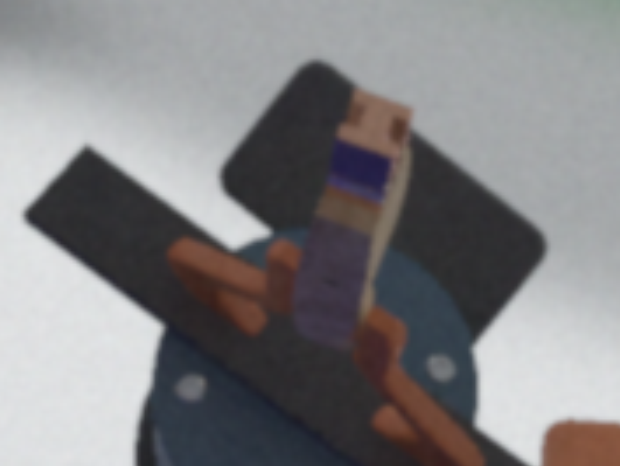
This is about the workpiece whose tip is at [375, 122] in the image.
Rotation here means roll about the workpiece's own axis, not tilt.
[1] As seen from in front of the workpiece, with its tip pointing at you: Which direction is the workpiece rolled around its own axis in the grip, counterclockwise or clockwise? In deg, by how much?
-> counterclockwise, 16°
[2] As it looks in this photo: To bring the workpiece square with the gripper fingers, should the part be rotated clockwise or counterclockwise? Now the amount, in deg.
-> clockwise, 16°
